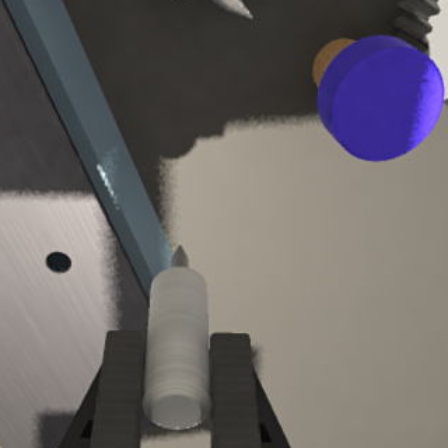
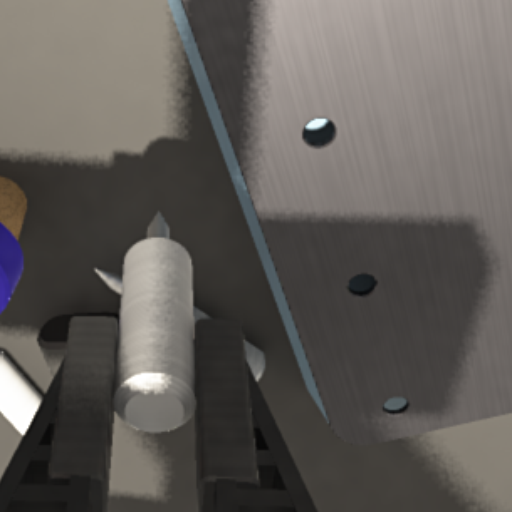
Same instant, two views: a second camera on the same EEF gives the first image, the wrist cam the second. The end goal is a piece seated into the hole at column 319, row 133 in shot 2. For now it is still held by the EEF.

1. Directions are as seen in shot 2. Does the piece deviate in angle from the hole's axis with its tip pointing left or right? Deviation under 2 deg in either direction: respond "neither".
neither
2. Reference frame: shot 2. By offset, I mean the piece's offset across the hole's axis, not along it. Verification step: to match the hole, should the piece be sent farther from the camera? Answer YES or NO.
NO
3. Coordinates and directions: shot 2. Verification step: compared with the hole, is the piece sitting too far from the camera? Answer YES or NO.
YES
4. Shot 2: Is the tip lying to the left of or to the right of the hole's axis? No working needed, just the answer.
Left
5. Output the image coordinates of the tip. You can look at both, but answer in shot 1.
(180, 246)
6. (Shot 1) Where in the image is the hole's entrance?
(58, 262)
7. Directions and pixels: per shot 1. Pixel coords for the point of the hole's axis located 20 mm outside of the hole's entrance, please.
(47, 304)
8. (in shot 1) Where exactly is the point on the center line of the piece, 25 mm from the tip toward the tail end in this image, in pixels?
(178, 303)
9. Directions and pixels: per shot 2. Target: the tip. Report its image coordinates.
(158, 213)
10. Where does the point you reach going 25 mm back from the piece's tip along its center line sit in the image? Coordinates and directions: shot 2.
(157, 281)
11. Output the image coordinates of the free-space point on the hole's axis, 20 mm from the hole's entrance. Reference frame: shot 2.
(333, 179)
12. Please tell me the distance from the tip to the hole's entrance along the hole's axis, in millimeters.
11.9 mm
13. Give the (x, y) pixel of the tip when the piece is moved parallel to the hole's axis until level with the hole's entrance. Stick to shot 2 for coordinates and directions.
(159, 185)
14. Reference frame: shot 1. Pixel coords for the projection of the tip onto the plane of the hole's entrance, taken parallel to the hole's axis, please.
(180, 222)
